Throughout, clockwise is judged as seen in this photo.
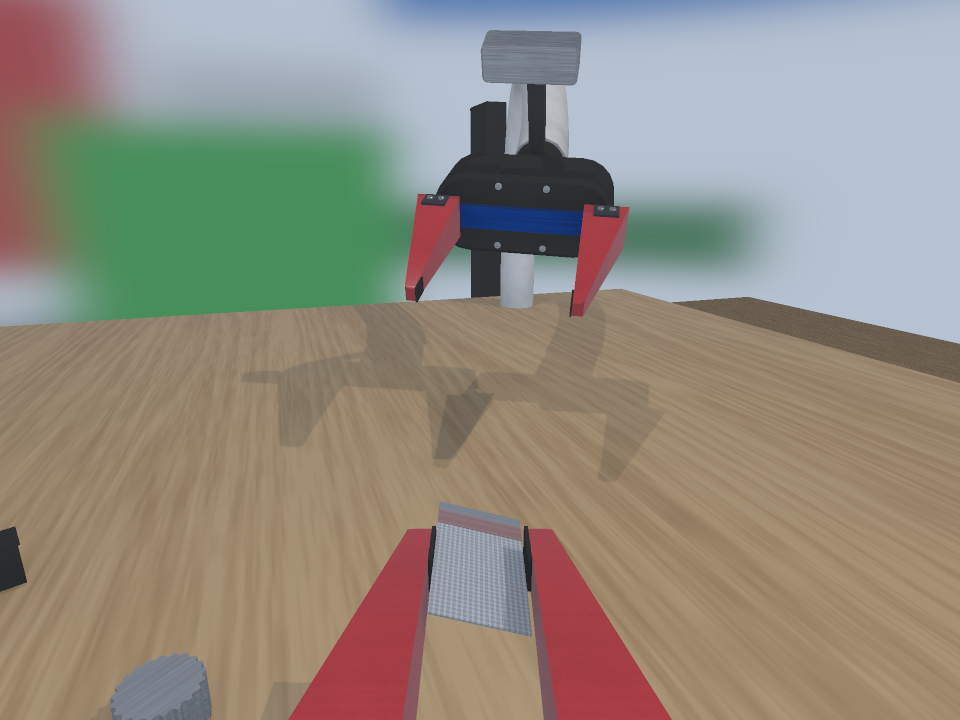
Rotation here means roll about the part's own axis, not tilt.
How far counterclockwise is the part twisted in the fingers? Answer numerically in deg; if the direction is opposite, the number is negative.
-15
